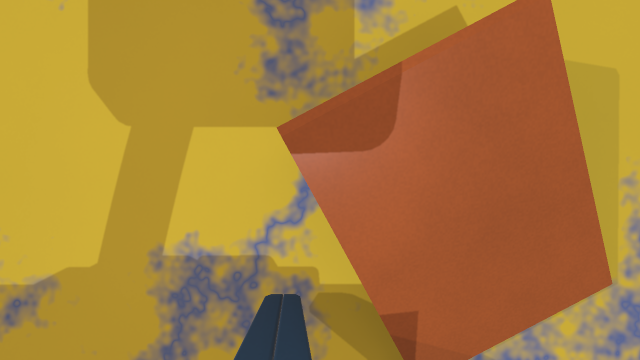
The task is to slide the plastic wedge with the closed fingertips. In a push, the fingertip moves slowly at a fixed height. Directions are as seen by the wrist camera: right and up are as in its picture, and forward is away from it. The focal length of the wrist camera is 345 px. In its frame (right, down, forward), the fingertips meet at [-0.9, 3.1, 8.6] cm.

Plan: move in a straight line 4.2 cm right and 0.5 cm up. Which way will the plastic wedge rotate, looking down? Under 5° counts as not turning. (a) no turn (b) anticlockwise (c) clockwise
b
